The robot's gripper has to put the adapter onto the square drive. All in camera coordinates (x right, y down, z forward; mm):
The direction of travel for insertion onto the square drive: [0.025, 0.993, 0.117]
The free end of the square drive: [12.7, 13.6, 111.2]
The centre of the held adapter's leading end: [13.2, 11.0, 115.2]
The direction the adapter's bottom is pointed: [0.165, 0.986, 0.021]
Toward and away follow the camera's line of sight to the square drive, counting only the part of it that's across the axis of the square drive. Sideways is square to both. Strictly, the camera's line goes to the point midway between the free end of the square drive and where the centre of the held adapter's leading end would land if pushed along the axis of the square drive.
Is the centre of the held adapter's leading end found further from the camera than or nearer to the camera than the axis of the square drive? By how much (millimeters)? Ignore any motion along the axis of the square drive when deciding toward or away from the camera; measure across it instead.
Further, 4.3 mm
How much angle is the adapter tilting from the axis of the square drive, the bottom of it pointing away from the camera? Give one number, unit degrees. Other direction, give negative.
-5
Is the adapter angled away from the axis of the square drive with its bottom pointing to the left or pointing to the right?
Right
